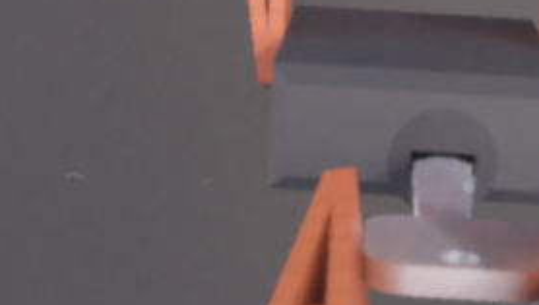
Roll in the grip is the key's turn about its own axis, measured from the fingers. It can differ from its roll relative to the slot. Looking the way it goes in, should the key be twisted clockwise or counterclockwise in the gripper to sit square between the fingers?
It should be twisted counterclockwise in the gripper.
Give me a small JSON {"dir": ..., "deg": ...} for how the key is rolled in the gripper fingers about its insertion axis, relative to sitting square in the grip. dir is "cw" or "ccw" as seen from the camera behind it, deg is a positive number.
{"dir": "cw", "deg": 9}
